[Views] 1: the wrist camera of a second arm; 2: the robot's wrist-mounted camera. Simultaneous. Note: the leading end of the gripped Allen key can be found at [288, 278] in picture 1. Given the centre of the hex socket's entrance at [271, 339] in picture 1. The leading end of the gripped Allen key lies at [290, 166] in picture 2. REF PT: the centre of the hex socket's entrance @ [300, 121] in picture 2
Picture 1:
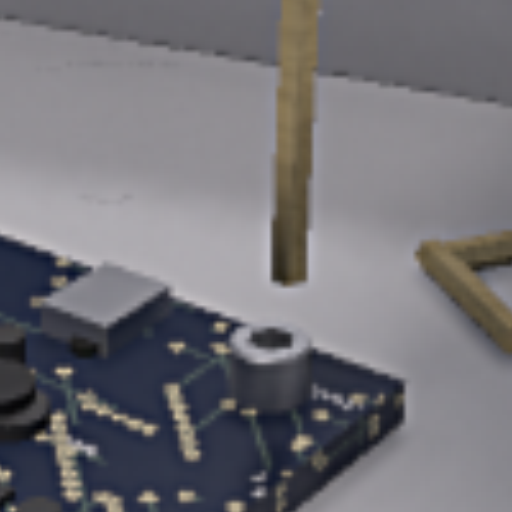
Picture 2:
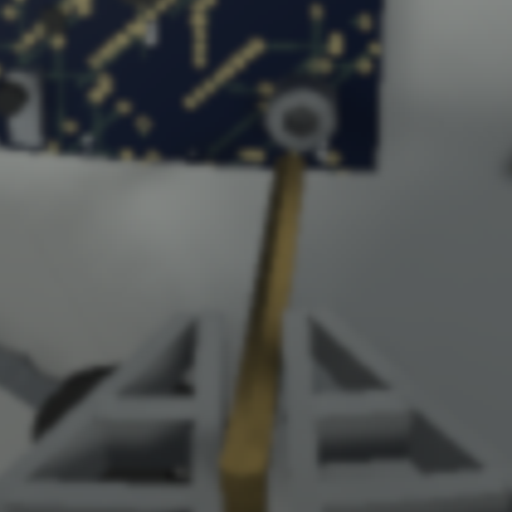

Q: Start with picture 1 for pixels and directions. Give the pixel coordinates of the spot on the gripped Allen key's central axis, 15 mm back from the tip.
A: [294, 128]
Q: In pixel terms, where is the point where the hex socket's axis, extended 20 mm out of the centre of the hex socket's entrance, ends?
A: [278, 142]
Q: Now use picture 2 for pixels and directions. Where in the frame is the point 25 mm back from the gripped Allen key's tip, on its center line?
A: [272, 292]
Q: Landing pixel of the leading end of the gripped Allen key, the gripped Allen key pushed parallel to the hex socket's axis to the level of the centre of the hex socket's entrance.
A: [294, 137]
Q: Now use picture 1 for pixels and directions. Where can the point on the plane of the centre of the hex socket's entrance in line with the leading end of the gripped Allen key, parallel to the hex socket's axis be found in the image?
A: [285, 348]
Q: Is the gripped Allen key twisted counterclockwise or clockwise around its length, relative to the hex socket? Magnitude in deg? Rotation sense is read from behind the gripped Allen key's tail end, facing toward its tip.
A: Unclear from this view: somewhere between 7.0° clockwise and 29.0° counterclockwise. I'd look again from closer, or from another side.
